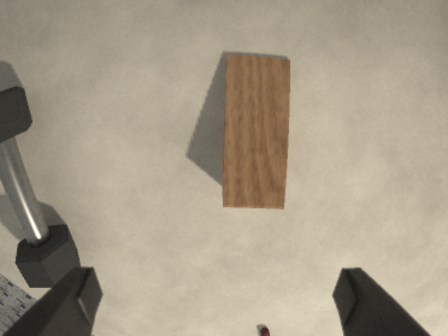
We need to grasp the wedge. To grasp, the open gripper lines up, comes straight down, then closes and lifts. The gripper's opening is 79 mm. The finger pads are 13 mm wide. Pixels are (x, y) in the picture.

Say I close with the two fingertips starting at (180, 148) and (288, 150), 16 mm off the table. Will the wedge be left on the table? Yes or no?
No
